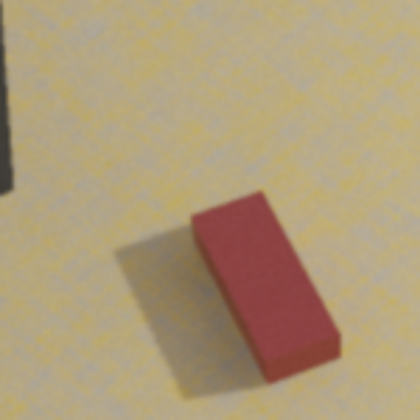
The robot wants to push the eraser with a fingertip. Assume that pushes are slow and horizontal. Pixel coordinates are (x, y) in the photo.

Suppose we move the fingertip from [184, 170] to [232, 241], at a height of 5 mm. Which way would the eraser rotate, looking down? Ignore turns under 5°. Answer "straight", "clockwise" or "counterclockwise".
straight
